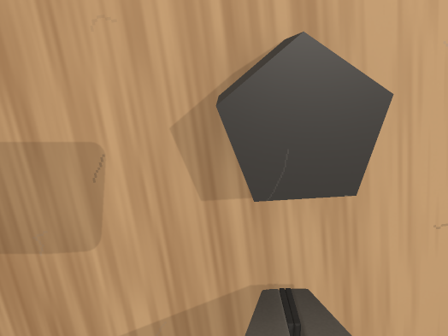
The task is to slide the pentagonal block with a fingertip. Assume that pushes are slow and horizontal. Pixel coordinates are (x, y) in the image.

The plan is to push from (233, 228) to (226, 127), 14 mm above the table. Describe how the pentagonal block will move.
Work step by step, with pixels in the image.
In the image, it goes mostly up.
The center of mass is at (294, 120).
The push's line passes left of the center of mass.
Pushing up, left of the center of mass, turns it clockwise.
Answer: It slides, and turns clockwise by about 30° (seen from above).
